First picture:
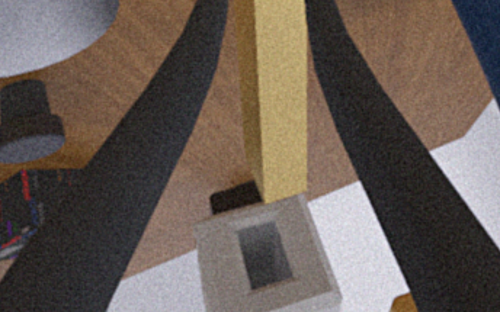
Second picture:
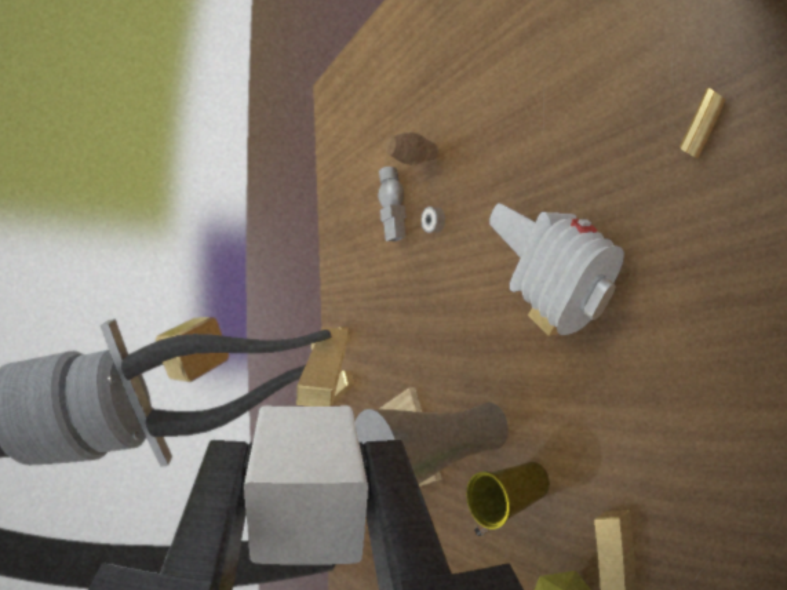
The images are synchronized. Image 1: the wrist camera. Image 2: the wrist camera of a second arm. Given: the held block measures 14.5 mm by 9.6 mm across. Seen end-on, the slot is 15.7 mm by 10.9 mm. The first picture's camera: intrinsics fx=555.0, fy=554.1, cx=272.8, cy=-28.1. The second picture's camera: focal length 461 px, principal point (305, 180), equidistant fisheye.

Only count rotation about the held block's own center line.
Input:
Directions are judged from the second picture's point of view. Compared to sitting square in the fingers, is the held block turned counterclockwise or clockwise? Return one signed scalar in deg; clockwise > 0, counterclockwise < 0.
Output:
20
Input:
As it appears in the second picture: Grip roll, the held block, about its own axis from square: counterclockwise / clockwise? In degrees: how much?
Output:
clockwise, 20 degrees
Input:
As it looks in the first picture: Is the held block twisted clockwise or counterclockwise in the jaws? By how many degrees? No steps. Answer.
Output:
counterclockwise, 20 degrees
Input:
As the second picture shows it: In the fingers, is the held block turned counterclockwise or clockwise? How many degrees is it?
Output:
clockwise, 20 degrees
